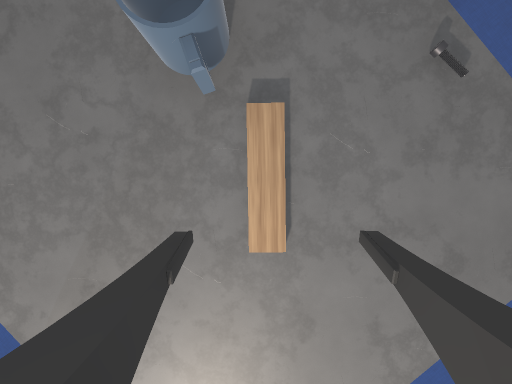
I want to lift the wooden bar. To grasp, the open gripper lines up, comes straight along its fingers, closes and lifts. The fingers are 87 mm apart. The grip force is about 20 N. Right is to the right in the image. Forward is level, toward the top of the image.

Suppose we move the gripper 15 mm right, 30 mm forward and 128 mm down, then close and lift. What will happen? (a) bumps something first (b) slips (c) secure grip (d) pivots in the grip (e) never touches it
c
